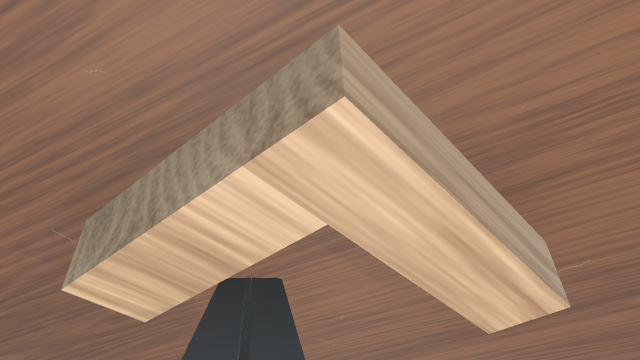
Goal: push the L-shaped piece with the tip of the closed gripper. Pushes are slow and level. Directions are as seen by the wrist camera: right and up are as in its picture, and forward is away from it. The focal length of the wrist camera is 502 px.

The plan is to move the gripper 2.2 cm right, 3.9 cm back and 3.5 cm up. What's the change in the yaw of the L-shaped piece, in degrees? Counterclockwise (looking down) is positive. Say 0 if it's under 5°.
-32

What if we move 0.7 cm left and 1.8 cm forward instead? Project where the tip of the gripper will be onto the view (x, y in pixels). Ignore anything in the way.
[236, 269]

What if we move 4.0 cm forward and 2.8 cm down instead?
[268, 342]

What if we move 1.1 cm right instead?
[293, 281]
